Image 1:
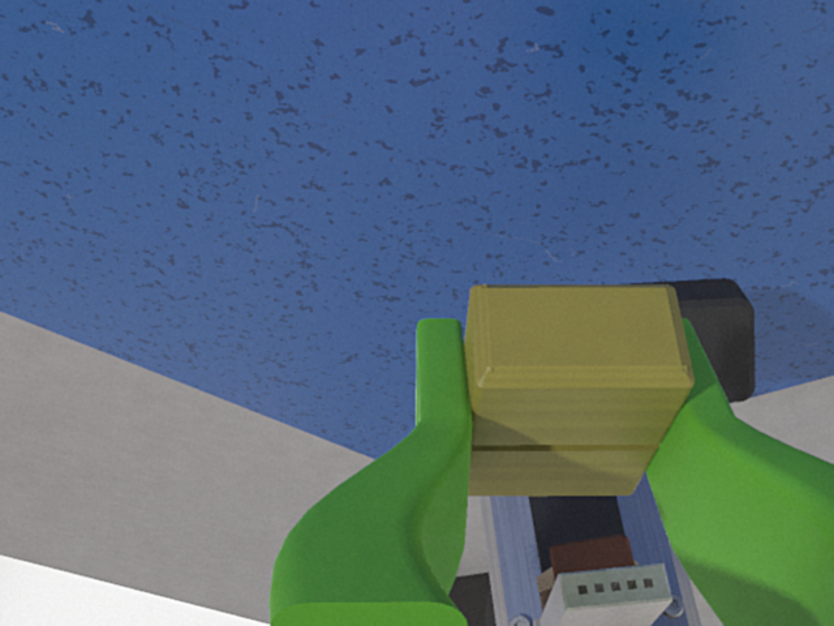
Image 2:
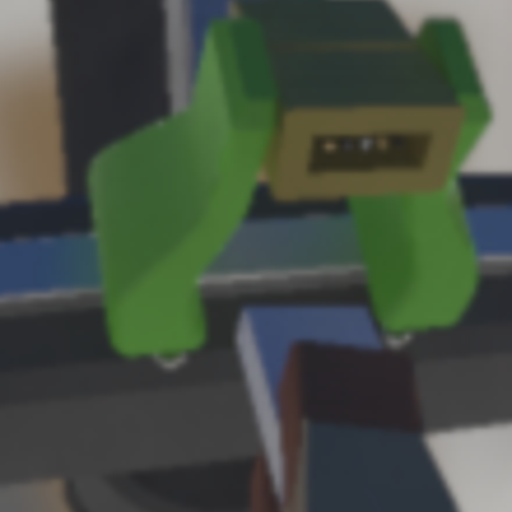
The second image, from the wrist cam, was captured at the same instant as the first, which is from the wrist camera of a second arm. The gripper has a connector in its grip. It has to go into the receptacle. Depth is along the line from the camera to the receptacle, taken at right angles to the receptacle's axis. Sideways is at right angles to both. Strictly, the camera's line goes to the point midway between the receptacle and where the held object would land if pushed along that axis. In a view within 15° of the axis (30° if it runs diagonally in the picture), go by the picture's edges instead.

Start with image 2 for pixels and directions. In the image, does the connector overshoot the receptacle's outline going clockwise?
Yes.
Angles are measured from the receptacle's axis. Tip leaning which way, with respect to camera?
Away from the camera.
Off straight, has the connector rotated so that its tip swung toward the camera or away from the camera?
Away from the camera
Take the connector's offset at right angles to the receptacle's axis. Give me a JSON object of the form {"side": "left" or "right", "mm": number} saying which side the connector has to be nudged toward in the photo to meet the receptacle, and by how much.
{"side": "right", "mm": 14}
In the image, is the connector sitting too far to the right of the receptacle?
No
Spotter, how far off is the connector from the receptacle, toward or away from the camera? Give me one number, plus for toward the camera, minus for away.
-7 mm
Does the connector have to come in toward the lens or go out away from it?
in
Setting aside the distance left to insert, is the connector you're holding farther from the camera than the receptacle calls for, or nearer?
Farther
